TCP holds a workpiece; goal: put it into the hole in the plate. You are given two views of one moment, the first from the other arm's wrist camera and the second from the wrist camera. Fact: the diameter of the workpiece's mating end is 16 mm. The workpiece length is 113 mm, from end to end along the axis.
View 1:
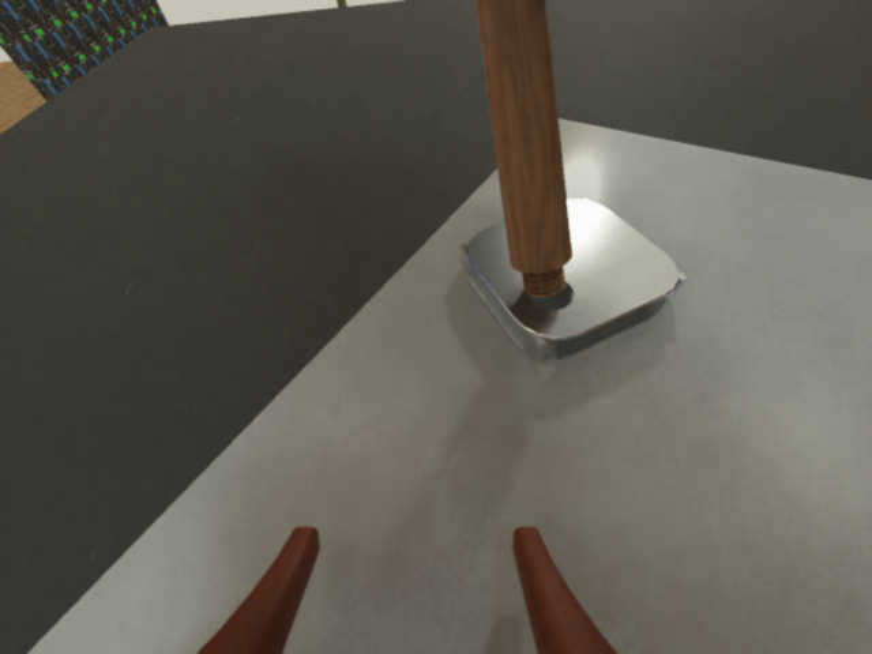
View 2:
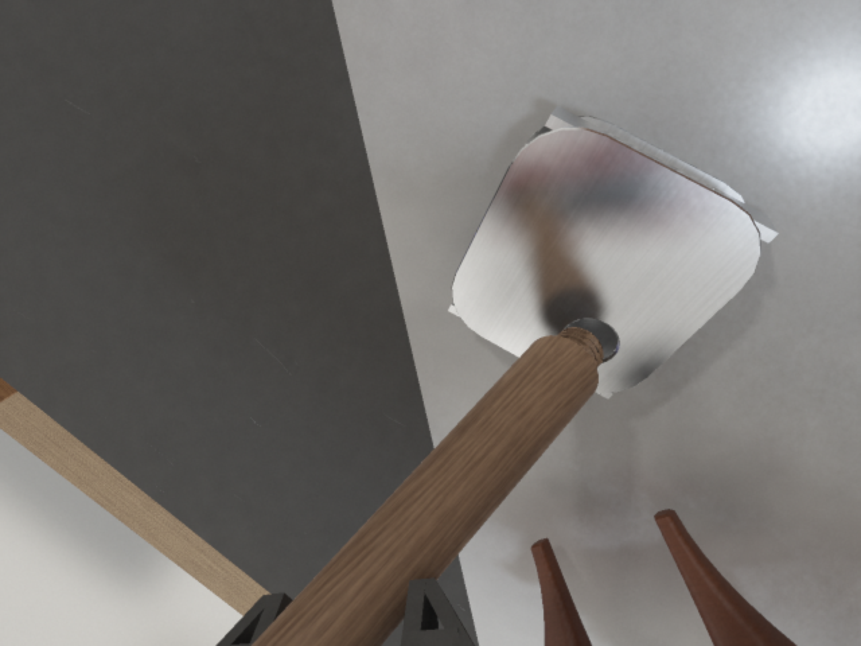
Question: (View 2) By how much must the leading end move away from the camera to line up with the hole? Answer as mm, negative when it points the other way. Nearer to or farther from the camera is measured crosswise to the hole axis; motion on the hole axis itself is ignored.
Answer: -1.1

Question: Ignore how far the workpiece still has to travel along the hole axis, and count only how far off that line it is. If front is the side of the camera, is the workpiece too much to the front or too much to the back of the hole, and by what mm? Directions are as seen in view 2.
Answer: Too much to the back, 1.1 mm.

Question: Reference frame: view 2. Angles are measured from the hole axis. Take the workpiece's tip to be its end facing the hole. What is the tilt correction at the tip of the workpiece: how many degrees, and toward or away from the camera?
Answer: 4° toward the camera

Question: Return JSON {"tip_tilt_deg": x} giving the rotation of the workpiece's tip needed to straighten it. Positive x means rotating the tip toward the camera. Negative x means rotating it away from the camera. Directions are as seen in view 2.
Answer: {"tip_tilt_deg": 4}
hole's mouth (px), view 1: (550, 292)
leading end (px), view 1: (544, 286)
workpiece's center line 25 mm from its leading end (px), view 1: (537, 228)
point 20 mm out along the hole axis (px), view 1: (560, 254)
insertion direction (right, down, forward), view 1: [0.08, 0.60, 0.80]
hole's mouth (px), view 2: (589, 342)
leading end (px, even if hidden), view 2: (579, 348)
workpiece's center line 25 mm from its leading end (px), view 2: (543, 389)
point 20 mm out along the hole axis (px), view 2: (583, 382)
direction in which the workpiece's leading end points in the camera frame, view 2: [0.62, -0.43, 0.66]
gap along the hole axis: 2.7 mm
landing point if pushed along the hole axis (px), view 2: (580, 343)
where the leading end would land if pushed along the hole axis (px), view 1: (543, 291)
